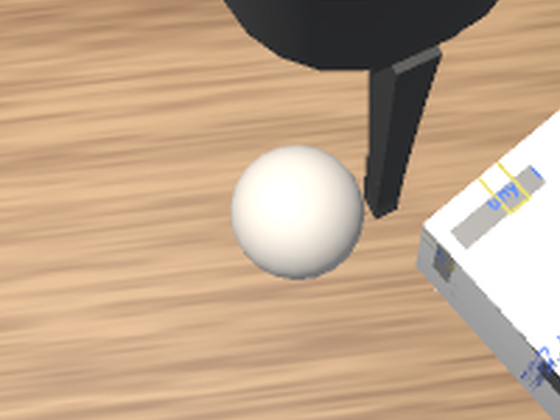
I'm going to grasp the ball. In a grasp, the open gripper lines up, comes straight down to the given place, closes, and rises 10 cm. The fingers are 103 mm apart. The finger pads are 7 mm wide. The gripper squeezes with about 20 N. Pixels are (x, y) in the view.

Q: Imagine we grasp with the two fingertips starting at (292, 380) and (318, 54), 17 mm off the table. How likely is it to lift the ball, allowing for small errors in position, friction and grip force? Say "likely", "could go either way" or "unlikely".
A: likely
